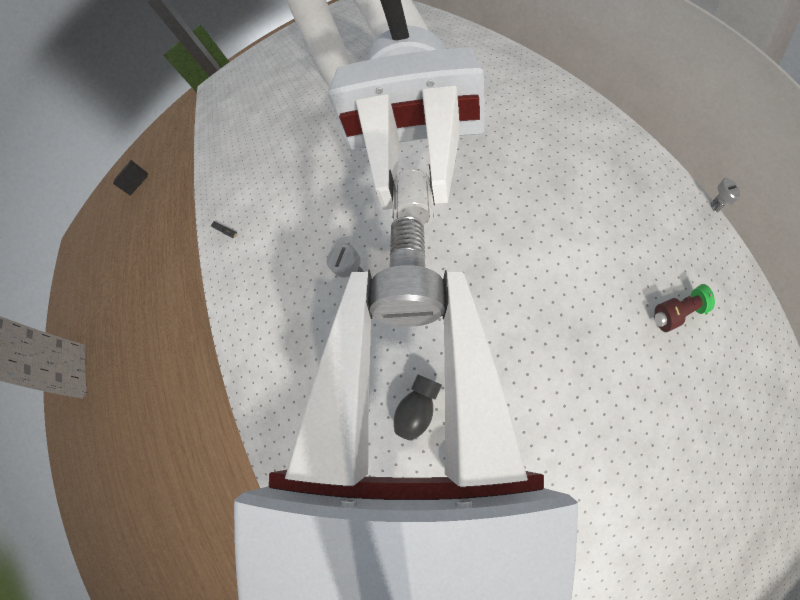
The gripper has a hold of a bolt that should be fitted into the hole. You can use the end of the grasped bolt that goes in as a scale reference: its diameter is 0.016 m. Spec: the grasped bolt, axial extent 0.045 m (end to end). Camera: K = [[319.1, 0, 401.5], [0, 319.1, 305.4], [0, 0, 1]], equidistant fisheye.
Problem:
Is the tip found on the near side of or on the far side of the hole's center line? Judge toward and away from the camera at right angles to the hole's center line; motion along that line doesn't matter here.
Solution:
near side
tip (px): (407, 225)
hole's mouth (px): (413, 217)
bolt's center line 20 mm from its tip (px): (407, 261)
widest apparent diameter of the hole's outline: 33 px
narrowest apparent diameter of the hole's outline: 21 px
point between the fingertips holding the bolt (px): (407, 279)
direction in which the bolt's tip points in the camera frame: [0.01, -0.91, 0.41]
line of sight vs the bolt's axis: 51.3 deg
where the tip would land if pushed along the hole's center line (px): (407, 213)
